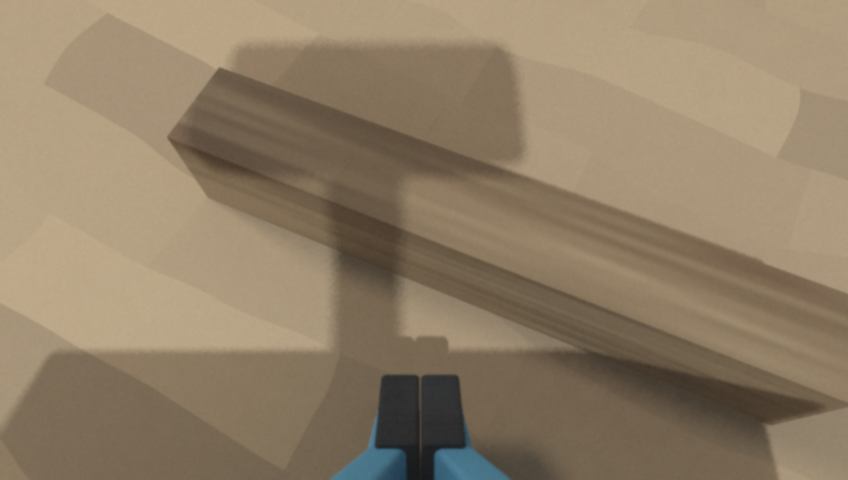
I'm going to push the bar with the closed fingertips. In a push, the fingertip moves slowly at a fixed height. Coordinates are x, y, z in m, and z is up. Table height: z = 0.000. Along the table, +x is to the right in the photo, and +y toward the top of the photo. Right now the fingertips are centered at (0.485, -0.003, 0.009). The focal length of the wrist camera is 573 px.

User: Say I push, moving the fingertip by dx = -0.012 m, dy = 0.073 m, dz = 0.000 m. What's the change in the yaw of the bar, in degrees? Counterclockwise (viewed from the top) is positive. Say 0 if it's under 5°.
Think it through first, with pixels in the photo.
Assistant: The push goes from (420, 415) to (374, 117).
In the photo, it goes mostly up.
The center of mass is at (486, 241). Projected to the push's height, it's at (484, 248).
The push's line passes left of the center of mass.
Pushing up, left of the center of mass, turns it clockwise.
Answer: -28
